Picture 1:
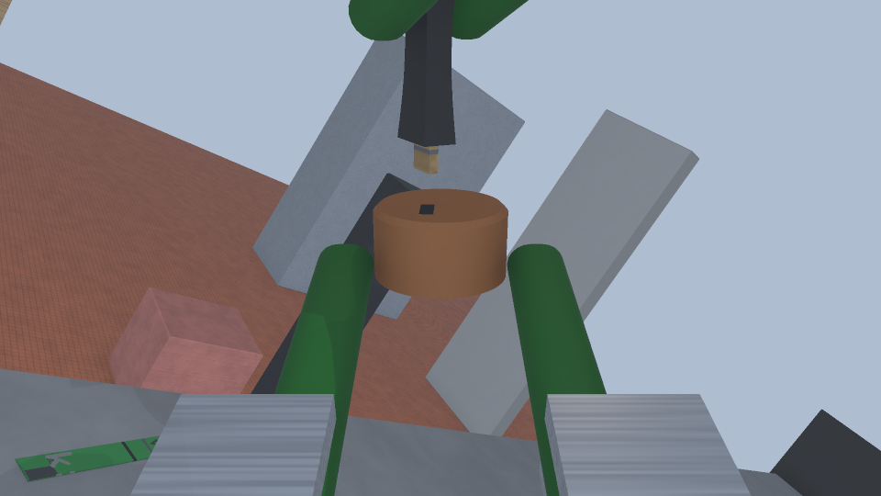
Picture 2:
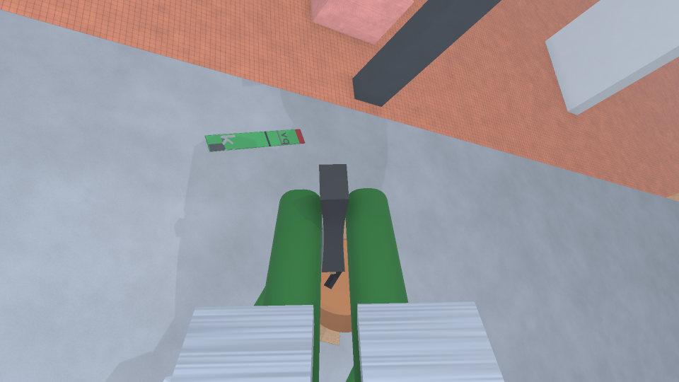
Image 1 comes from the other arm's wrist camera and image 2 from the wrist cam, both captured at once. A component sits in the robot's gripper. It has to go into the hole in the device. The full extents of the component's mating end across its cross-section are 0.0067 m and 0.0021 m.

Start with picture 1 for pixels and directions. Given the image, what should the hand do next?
Turn the component 32.2° clockwise, as seen from its rear end. Then guide it straight in.
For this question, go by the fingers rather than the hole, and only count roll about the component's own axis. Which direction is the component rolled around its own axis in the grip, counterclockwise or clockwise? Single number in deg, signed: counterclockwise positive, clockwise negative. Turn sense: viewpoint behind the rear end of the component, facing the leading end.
1.5
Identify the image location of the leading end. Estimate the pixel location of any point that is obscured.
[425, 170]
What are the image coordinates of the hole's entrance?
[426, 209]
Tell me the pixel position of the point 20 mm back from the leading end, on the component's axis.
[427, 72]
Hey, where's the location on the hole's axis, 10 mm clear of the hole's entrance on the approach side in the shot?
[426, 162]
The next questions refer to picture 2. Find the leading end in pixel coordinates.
[332, 265]
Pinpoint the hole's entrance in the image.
[333, 278]
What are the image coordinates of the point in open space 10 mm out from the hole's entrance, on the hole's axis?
[332, 264]
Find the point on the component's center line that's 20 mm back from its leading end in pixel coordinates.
[332, 232]
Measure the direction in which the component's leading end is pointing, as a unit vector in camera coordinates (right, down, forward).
[-0.02, 0.60, 0.80]
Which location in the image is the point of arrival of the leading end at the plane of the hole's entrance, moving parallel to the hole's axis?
[332, 277]
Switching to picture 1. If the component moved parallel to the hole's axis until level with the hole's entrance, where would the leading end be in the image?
[425, 208]
